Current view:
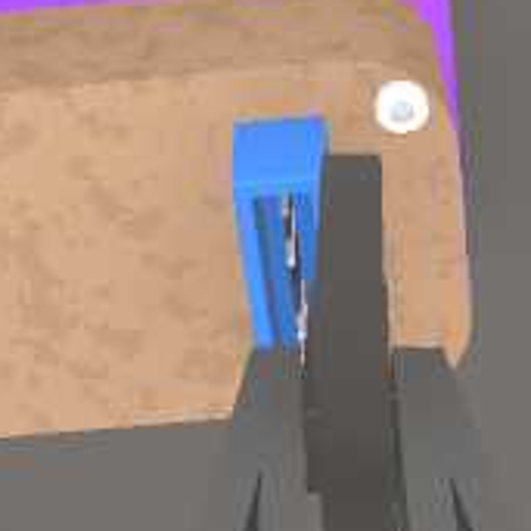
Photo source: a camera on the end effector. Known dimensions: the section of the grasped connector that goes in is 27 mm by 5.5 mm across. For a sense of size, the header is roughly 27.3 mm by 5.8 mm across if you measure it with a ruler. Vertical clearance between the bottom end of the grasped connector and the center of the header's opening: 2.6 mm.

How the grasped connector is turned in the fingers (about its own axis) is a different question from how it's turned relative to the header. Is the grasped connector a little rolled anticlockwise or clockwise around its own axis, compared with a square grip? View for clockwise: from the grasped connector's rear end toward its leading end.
anticlockwise
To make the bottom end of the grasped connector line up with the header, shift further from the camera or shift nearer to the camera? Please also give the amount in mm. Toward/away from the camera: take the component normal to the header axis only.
6 mm further
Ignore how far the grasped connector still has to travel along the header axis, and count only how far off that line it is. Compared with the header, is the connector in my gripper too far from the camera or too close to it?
It's too close to the camera.
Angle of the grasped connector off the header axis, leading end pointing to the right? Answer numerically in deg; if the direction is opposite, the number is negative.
3
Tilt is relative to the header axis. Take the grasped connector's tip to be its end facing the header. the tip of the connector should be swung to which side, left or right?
left
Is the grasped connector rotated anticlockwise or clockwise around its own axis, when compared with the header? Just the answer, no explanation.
clockwise
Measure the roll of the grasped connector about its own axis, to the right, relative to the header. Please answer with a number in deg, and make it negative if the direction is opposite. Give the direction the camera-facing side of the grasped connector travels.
3
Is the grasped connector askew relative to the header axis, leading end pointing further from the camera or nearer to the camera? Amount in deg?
5 deg further
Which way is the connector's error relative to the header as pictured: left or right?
Right
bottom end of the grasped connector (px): x=357, y=278
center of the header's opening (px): x=296, y=309
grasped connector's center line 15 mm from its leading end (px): x=356, y=379
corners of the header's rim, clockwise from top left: x=250, y=197, x=310, y=191, x=338, y=413, x=282, y=417
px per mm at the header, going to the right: 10.1
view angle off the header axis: 40 deg
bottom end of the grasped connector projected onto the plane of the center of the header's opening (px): x=356, y=261
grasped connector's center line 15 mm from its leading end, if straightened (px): x=365, y=391
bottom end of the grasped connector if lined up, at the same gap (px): x=296, y=326
